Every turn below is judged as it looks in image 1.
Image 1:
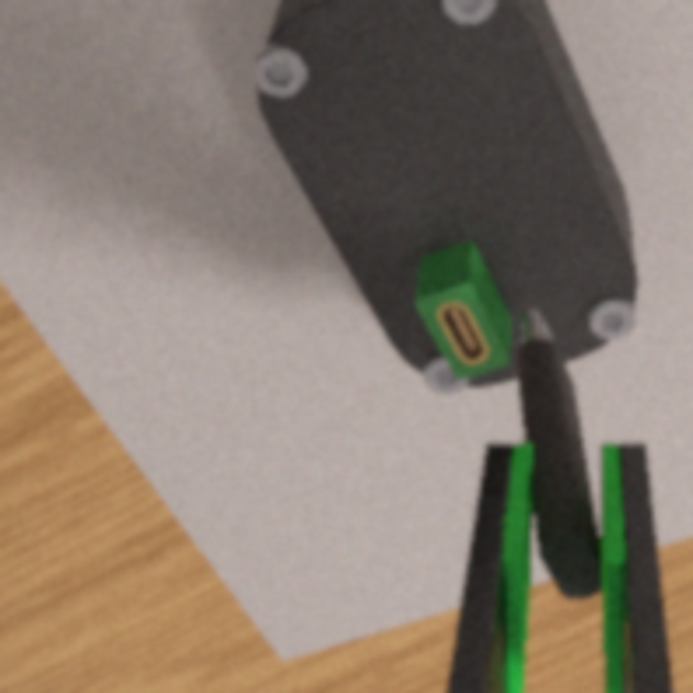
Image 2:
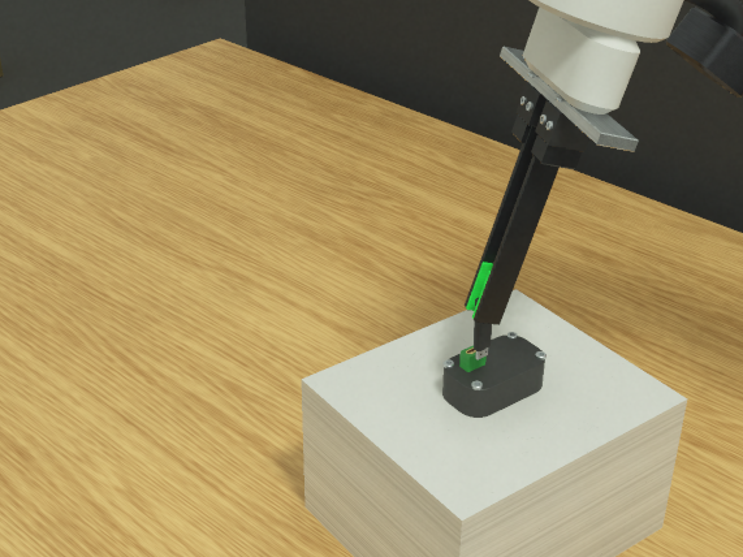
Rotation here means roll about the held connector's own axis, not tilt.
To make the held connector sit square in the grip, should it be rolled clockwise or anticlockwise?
Clockwise
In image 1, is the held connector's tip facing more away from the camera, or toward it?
Away
